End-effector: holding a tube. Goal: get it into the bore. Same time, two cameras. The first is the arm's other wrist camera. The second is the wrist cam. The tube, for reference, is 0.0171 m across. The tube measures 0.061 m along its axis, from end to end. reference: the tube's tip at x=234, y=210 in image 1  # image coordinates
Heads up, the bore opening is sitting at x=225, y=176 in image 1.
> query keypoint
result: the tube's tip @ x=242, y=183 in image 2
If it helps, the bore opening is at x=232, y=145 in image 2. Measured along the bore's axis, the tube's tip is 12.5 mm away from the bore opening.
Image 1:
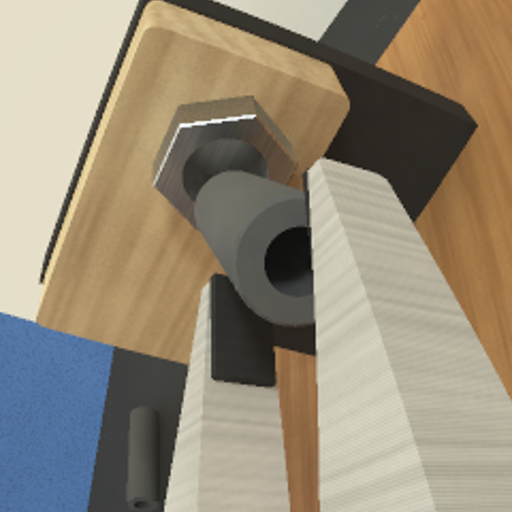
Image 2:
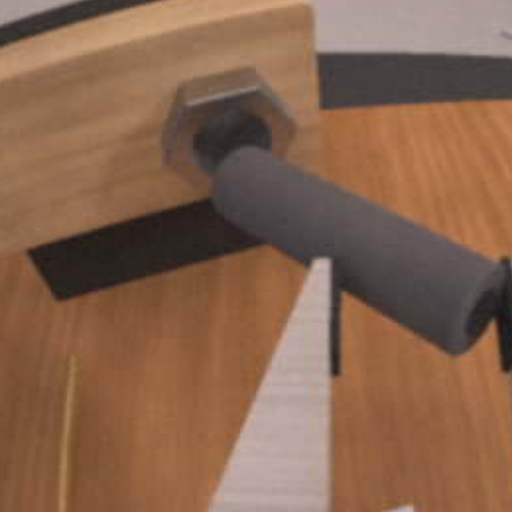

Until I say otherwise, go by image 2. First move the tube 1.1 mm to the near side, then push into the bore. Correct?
Not yet. Swing the tube's back end 28.6 degrees left and 6.3 degrees to the far side, pivoting on its leading end. Then make that move, and guide it straight in.
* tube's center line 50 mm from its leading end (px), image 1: x=281, y=247
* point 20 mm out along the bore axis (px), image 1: x=232, y=229
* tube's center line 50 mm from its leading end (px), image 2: x=424, y=282
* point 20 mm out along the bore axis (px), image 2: x=250, y=201
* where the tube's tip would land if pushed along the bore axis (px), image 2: x=231, y=150
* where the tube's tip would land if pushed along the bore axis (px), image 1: x=229, y=179
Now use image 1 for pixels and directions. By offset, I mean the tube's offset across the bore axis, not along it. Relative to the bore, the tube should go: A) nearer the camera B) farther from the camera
A
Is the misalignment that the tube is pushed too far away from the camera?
Yes
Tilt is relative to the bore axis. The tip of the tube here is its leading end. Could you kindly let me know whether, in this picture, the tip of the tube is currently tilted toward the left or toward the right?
The tip is tilted toward the left.
